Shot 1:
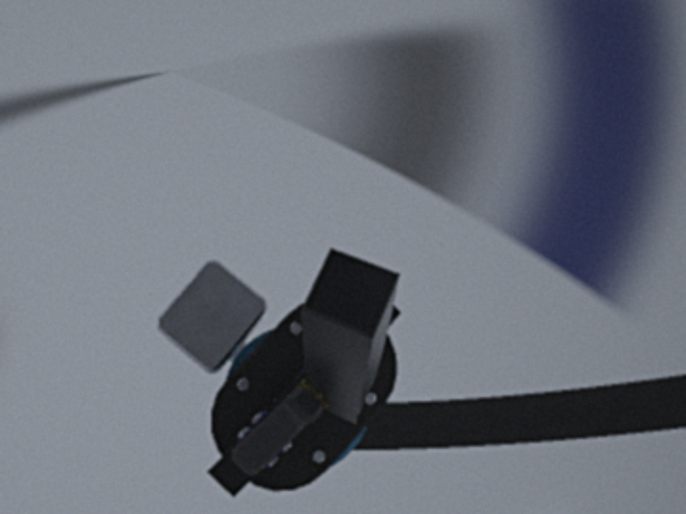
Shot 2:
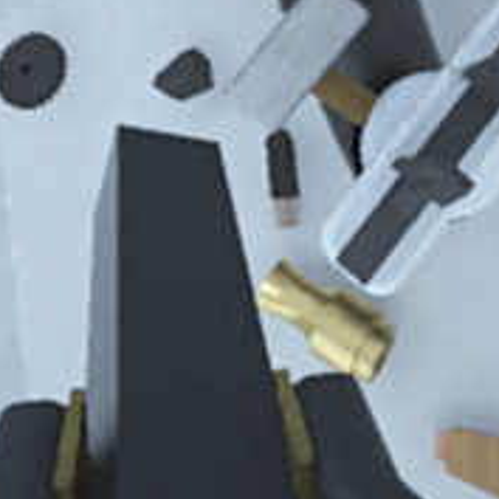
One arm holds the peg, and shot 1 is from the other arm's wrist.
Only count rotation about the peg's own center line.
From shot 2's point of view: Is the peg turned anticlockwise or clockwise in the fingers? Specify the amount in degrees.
Clockwise, 17 deg
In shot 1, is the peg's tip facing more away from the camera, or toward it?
Toward
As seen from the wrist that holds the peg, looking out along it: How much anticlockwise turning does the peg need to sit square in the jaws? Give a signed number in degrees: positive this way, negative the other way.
17
